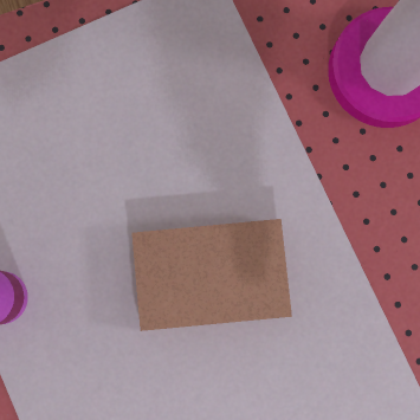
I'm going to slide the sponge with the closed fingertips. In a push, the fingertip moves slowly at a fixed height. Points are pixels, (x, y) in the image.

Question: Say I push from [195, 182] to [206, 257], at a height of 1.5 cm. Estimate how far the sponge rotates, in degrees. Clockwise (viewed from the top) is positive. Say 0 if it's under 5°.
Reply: 0

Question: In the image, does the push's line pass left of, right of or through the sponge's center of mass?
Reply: Through it

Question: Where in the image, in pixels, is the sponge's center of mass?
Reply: [210, 275]

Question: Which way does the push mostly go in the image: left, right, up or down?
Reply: down
